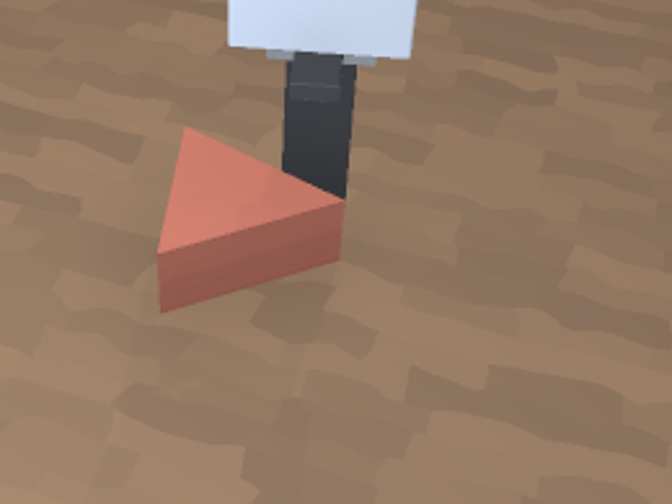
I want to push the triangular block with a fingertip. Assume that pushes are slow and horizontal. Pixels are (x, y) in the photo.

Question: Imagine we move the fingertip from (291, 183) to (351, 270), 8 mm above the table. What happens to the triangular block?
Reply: It slides, and turns clockwise by about 20° (seen from above).
